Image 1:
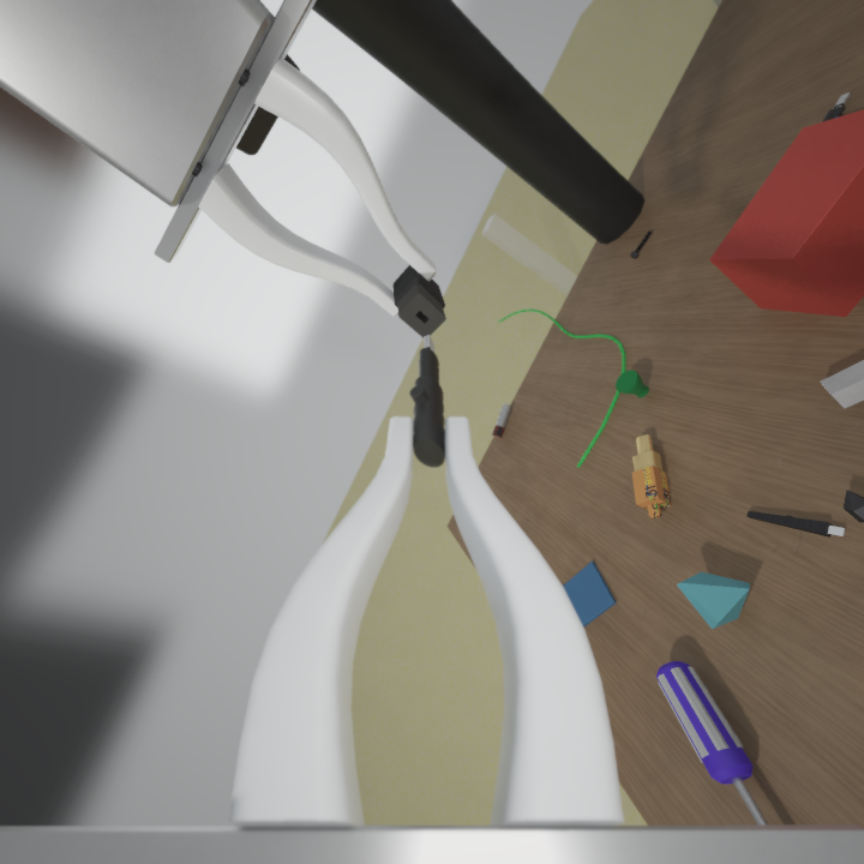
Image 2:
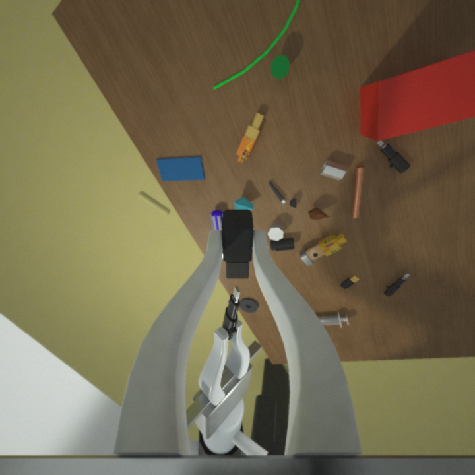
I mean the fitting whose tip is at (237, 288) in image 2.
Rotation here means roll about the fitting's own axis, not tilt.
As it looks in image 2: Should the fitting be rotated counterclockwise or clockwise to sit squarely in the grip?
counterclockwise
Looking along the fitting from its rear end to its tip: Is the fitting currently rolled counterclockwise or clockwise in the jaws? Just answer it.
counterclockwise
